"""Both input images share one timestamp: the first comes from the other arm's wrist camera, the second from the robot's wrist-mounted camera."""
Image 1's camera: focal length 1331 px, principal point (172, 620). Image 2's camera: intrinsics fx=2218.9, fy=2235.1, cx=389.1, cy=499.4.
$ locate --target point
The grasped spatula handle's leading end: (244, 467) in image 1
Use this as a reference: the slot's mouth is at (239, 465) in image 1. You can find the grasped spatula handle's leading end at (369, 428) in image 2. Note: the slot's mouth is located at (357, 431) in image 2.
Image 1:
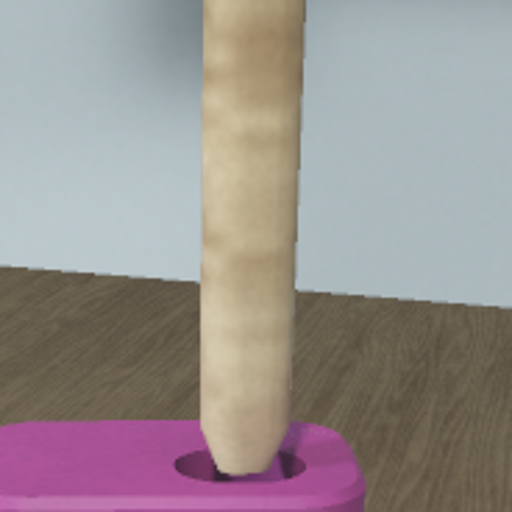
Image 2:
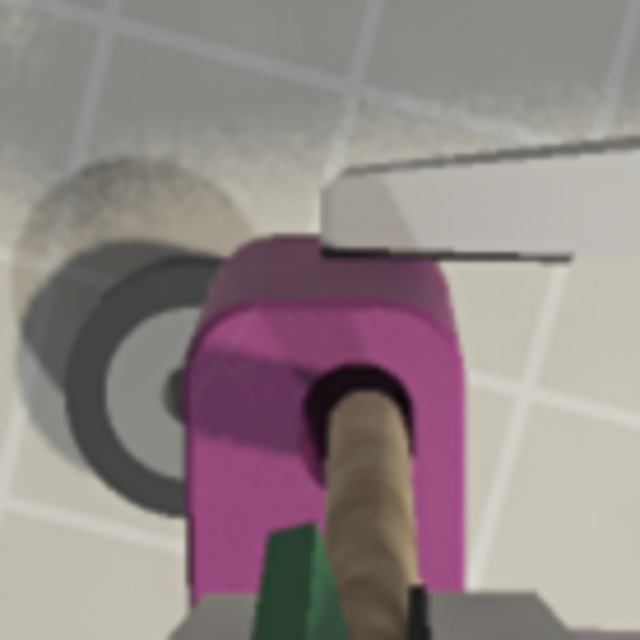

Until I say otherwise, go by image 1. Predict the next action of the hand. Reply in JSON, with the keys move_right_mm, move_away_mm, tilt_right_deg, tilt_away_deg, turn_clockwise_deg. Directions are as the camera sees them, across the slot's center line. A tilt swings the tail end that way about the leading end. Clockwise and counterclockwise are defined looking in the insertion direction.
{"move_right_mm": -0.4, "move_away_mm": 1.0, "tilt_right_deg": 0, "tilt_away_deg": 0, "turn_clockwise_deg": 15}
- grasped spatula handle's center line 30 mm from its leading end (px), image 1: (252, 113)
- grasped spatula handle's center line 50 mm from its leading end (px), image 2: (370, 614)
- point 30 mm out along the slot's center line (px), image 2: (356, 530)
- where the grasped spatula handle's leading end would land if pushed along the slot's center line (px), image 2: (369, 427)
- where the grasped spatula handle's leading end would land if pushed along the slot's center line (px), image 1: (243, 468)
